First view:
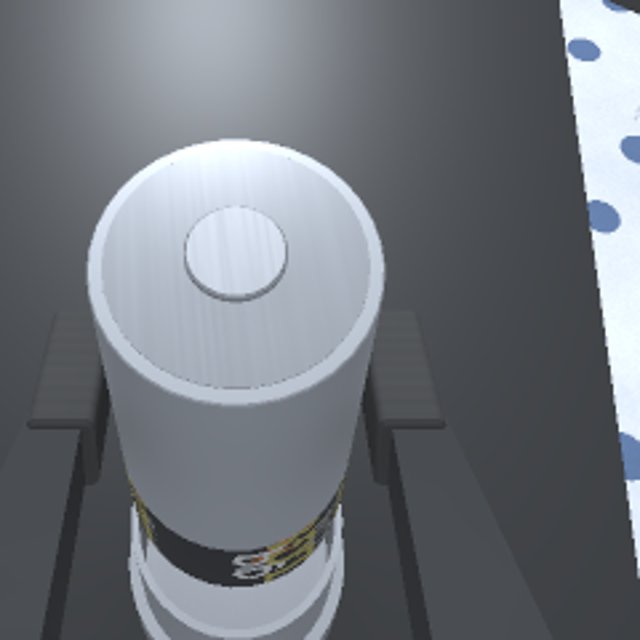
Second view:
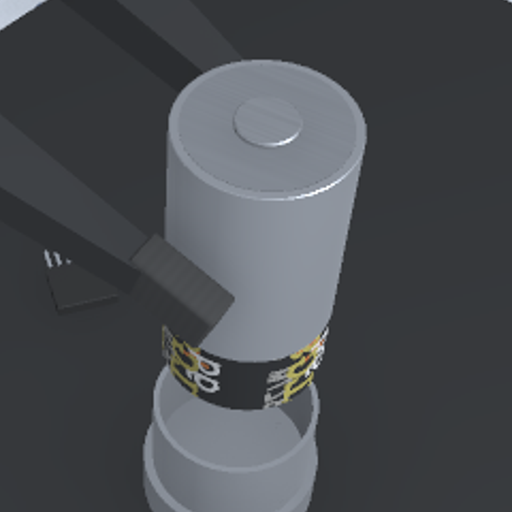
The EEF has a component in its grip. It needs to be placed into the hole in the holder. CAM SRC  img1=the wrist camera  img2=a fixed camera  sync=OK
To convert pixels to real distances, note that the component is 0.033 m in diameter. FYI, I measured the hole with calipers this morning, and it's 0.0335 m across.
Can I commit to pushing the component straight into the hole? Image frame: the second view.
Yes. It's lined up and straight, so guide it straight in.
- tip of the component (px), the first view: (236, 466)
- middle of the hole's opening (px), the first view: (236, 514)
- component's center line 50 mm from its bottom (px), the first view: (236, 305)
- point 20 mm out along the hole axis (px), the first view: (236, 470)
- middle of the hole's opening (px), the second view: (235, 401)
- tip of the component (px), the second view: (242, 344)
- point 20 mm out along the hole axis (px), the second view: (241, 346)
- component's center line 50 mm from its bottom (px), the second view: (262, 172)
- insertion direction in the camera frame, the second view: [0.00, 0.57, 0.82]
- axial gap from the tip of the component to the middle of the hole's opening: 20.9 mm
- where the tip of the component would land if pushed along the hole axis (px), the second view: (236, 401)
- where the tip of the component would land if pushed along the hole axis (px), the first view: (236, 513)
